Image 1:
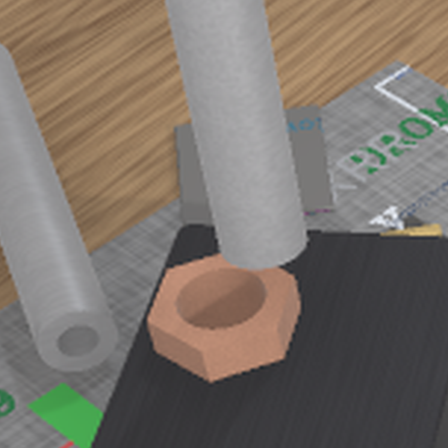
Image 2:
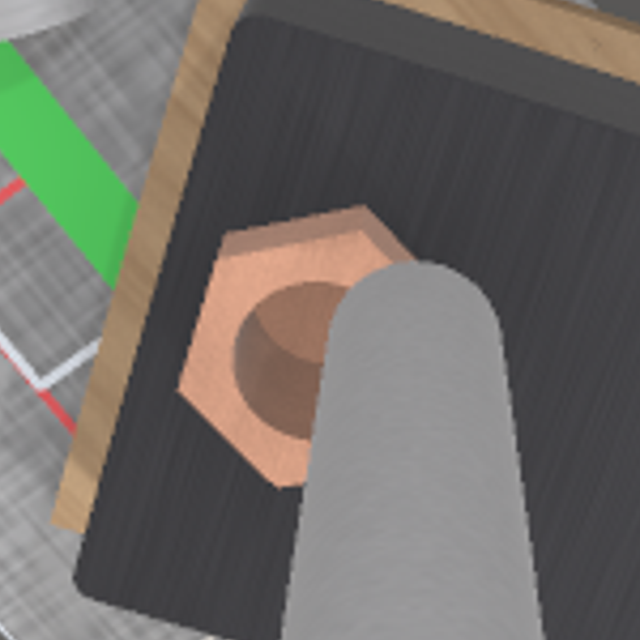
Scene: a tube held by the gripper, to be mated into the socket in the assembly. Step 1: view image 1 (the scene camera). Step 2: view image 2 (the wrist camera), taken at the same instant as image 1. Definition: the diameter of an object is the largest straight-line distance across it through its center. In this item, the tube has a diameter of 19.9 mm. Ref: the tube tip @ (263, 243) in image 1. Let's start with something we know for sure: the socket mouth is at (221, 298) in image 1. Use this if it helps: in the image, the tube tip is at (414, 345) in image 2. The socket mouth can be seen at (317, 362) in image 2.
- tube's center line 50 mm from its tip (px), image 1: (225, 53)
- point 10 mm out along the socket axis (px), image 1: (212, 265)
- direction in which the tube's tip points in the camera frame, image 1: [0.02, 0.75, 0.66]
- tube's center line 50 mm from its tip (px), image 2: (413, 493)
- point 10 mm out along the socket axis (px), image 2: (312, 394)
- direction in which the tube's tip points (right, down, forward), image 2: [0.00, -0.29, 0.96]
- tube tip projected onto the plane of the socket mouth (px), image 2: (416, 317)
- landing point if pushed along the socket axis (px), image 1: (270, 273)
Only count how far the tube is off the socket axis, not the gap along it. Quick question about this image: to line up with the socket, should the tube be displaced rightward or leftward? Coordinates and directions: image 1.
It should be displaced leftward.
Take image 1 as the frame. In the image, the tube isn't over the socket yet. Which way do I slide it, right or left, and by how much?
Left, 12.3 mm
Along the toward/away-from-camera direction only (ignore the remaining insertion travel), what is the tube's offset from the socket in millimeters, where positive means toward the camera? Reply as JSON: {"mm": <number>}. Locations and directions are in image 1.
{"mm": -4.8}
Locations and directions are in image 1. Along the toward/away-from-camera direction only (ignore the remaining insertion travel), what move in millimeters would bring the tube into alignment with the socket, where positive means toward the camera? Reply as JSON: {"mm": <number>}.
{"mm": 4.8}
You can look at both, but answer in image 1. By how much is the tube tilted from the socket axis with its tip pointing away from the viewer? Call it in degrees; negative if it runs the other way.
-6
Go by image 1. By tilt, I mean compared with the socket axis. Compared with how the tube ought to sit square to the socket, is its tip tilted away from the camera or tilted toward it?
Toward it
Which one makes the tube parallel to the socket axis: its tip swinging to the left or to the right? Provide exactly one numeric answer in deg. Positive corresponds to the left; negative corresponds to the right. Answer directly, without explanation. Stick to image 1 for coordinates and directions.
-1
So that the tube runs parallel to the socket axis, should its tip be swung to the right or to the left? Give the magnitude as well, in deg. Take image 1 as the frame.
right, 1°
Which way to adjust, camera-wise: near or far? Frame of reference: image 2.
Far.
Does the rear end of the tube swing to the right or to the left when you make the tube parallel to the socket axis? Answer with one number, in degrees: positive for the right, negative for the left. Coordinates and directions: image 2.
0
